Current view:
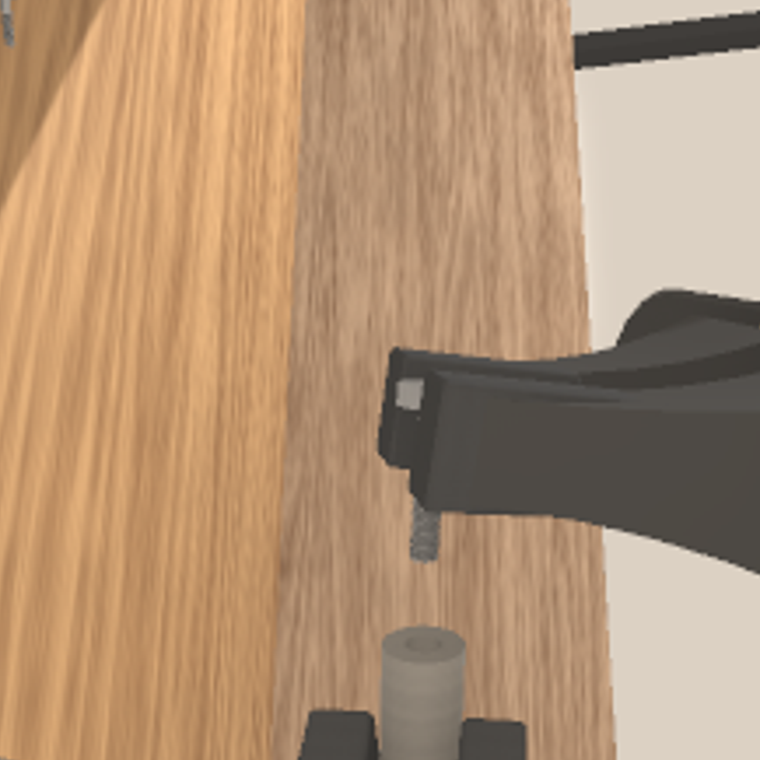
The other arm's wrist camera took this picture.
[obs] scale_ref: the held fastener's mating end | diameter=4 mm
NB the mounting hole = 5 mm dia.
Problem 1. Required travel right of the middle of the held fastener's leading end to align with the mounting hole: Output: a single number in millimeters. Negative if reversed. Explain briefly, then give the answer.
Tip at [423, 558], mounting hole at [423, 643]
Gap along the axis ≈ 11.4 mm
Pushed straight in, it lands at [421, 640]
Its miss has a component of 2.7 px left
Scale that way ≈ 7.49 px/mm
Offset = 2.7 / 7.49 = 0.4 mm
Answer: 0.4
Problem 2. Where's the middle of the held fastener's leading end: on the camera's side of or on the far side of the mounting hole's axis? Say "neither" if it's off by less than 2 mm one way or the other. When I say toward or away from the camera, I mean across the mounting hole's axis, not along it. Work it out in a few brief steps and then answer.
Tip at [423, 558], mounting hole at [423, 643]
Gap along the axis ≈ 11.4 mm
Pushed straight in, it lands at [421, 640]
Its miss has a component of 3.5 px away from the camera
Scale that way ≈ 3.37 px/mm
Offset = 3.5 / 3.37 = 1.0 mm
Answer: neither
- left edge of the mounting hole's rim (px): [405, 643]
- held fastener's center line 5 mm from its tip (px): [426, 521]
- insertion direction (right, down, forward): [-0.04, 0.99, 0.12]
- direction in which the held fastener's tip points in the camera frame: [-0.07, 0.99, 0.10]
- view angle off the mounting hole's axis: 65°
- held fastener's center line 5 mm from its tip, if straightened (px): [424, 521]
